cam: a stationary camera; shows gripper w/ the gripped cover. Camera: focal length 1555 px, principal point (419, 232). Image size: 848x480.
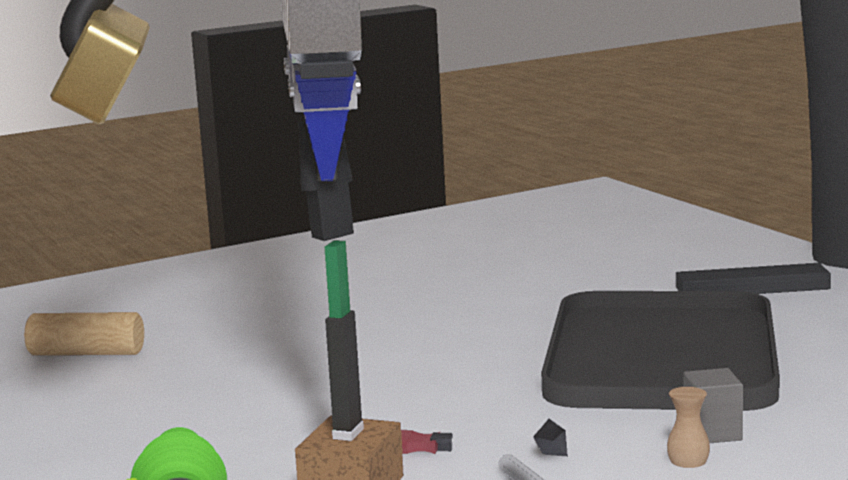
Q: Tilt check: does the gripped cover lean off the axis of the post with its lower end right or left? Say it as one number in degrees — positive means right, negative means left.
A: +3

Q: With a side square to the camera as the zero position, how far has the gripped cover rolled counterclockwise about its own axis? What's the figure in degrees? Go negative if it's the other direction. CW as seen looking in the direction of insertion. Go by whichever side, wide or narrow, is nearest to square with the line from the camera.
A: +29

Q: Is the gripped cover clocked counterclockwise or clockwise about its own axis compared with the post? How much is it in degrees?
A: clockwise, 35°

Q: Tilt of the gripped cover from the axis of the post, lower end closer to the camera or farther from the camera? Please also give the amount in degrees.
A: closer, 2°

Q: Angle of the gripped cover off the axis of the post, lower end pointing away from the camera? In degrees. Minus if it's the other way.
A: -2

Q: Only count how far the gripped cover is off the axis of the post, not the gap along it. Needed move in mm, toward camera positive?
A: 4 mm

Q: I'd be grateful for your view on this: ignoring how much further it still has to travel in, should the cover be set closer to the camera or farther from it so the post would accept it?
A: closer

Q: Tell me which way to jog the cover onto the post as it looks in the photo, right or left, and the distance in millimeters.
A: Right, 1 millimeter

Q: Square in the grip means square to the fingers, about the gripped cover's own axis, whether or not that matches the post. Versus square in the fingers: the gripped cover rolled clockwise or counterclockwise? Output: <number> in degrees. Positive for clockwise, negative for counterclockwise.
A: -27
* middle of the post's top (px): (335, 243)
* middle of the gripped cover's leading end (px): (332, 235)
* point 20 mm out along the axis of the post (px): (332, 199)
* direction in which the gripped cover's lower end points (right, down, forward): [0.10, 0.97, 0.24]
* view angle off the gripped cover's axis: 76°
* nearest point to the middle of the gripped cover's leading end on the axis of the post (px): (334, 238)
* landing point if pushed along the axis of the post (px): (333, 241)
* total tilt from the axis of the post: 3°
